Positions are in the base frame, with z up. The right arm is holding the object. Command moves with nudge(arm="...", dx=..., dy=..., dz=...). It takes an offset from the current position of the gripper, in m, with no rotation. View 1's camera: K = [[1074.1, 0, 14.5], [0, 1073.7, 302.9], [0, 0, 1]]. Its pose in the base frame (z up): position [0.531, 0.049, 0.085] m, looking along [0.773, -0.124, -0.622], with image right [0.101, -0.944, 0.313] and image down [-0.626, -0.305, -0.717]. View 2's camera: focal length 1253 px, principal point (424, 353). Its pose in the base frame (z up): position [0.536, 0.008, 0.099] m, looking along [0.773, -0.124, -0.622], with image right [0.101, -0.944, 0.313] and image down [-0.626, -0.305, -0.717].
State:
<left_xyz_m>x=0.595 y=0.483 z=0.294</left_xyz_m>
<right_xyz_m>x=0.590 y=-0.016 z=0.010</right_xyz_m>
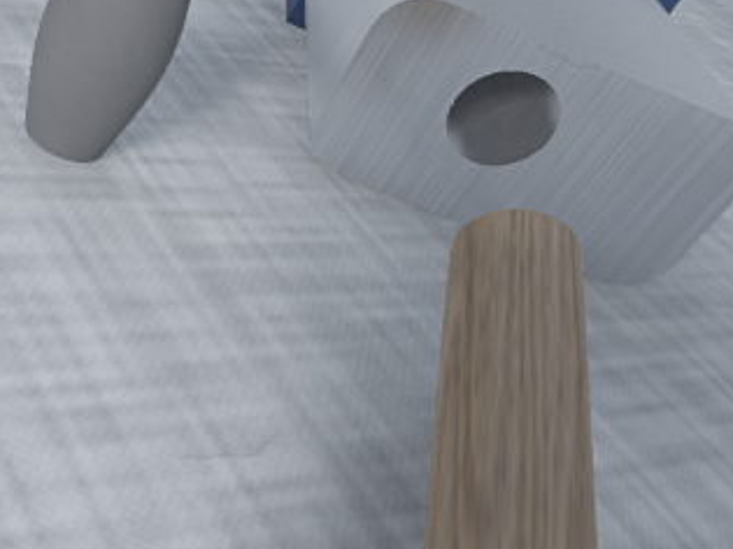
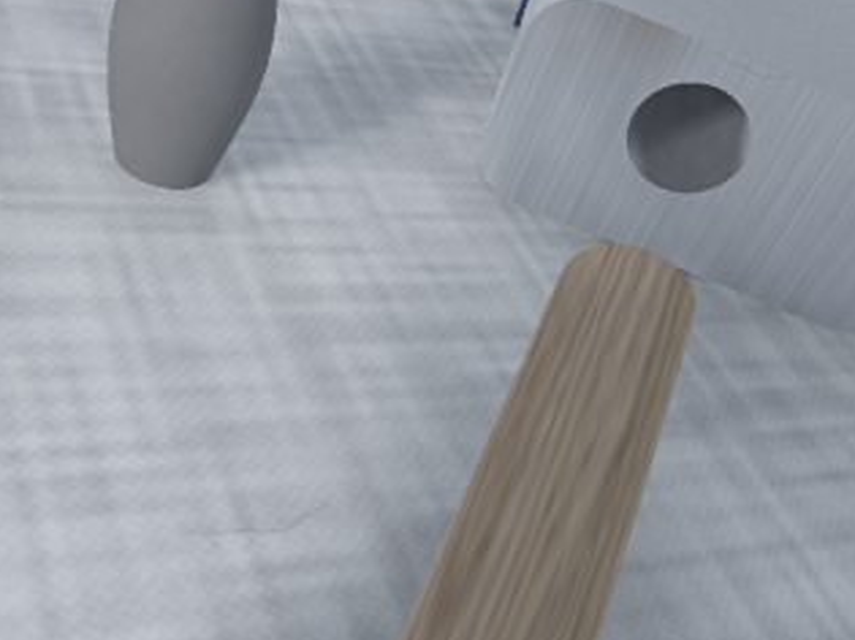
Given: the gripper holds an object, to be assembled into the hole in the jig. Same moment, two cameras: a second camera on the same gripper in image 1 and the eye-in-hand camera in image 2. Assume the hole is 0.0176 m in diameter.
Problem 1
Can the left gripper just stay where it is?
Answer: nudge(arm="left", dx=0.000, dy=0.000, dz=0.000)

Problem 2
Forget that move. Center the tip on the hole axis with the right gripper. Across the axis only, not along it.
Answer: nudge(arm="right", dx=-0.001, dy=-0.006, dz=0.000)
